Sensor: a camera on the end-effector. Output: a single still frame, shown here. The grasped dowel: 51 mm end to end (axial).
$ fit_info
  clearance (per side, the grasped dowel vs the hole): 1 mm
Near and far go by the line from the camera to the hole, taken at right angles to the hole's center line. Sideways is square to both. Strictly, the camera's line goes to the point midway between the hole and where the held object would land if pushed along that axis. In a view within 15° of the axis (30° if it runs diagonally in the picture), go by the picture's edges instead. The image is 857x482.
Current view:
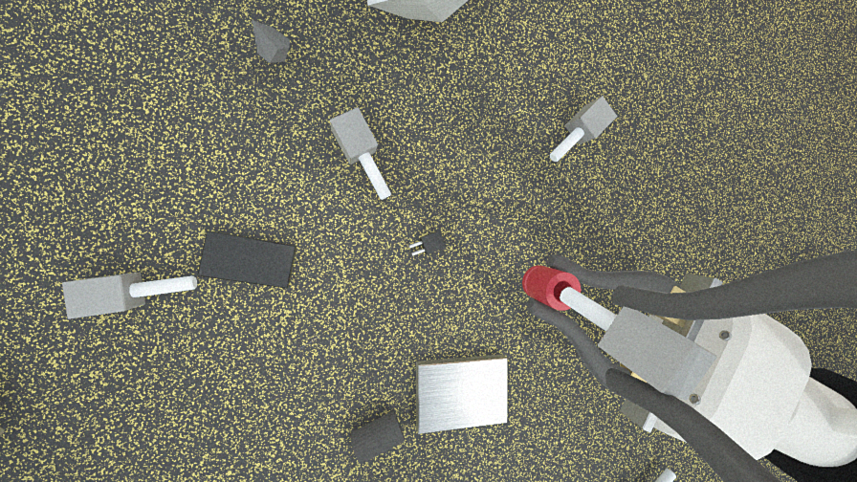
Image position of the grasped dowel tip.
[565, 293]
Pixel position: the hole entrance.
[563, 291]
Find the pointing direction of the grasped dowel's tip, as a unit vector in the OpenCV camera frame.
[-0.40, -0.34, 0.85]
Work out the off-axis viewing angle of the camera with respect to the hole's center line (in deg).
35 deg
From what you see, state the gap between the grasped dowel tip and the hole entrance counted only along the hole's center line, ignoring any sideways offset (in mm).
4.4 mm
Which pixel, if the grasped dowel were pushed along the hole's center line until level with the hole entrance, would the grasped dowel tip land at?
[559, 291]
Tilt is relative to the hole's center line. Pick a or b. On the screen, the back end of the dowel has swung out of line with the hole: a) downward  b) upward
a
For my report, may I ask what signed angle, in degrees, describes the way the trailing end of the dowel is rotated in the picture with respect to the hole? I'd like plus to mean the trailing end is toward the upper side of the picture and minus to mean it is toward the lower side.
-10°
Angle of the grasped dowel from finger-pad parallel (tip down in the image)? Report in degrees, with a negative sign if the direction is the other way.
-17
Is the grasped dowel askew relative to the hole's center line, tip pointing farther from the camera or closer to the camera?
Closer
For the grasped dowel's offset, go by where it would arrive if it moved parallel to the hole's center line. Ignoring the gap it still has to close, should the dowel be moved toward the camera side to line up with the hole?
No
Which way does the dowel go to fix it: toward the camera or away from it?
Away from the camera, 1.7 mm.
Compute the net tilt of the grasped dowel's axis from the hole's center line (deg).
21 deg
